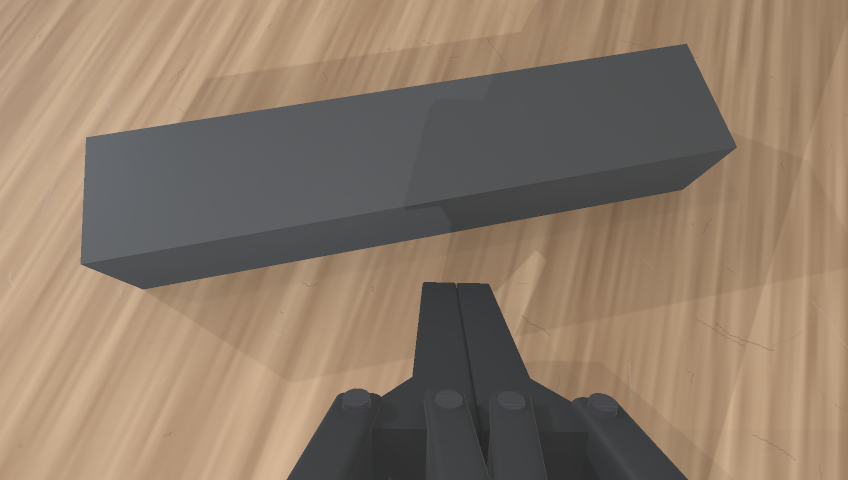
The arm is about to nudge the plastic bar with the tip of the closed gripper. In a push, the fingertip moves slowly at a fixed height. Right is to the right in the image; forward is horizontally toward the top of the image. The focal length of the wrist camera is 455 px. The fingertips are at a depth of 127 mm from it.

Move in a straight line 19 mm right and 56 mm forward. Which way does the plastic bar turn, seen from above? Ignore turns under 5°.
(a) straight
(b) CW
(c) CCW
c

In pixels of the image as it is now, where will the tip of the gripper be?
(510, 133)

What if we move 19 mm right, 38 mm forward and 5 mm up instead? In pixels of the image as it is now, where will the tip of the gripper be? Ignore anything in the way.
(518, 178)

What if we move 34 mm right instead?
(575, 308)

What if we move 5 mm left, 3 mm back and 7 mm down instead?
(434, 324)
